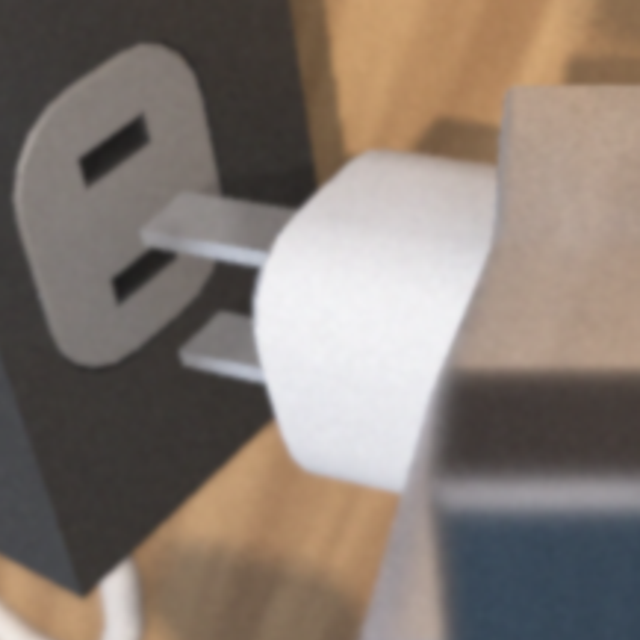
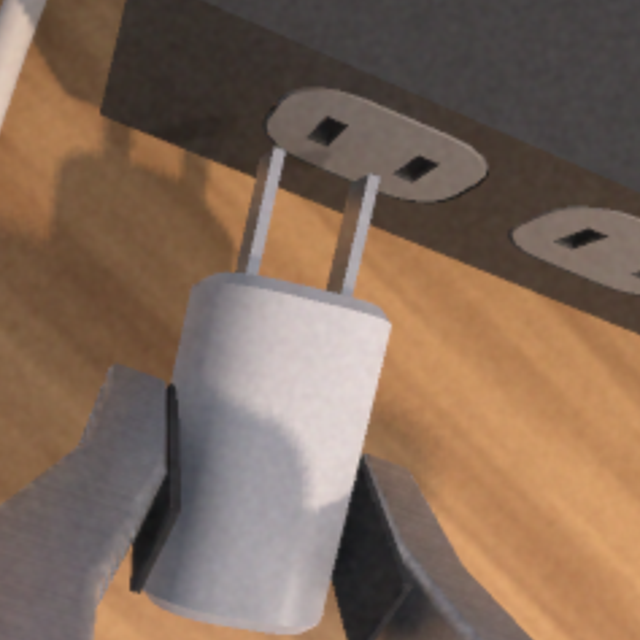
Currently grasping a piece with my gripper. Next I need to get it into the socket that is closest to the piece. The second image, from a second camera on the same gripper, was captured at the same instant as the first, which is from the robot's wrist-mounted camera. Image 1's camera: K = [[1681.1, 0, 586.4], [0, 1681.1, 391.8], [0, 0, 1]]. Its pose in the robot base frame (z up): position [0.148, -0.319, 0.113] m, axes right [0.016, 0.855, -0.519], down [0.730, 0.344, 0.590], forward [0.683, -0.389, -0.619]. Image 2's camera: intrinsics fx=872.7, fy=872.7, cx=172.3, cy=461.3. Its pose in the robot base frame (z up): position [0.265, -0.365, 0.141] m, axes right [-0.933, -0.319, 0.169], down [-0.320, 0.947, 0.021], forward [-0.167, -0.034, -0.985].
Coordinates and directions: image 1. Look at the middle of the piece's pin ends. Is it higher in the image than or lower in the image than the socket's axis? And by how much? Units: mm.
4 mm lower
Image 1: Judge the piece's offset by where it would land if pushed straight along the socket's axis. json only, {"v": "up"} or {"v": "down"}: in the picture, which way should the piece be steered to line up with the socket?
{"v": "up"}
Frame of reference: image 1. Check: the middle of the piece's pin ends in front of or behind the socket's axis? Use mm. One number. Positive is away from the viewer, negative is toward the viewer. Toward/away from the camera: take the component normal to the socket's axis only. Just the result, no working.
4
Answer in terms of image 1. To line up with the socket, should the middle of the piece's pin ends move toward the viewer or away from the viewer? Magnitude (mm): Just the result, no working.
4 mm toward
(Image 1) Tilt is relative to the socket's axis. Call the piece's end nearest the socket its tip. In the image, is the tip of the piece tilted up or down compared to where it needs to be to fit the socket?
down
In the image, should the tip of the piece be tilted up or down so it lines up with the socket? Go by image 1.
up
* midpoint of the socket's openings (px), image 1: (130, 211)
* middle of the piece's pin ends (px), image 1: (180, 278)
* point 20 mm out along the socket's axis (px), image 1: (313, 285)
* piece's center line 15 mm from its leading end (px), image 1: (322, 305)
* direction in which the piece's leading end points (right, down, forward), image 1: [-0.90, -0.18, 0.40]
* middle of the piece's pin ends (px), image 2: (319, 164)
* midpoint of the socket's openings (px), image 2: (371, 150)
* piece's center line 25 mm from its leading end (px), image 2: (276, 357)
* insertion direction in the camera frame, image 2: [0.32, -0.95, 0.03]
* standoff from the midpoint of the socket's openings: 4 mm
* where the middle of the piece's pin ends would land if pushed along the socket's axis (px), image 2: (330, 133)
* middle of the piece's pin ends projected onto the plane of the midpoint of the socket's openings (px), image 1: (144, 263)
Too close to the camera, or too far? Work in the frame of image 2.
Too close.
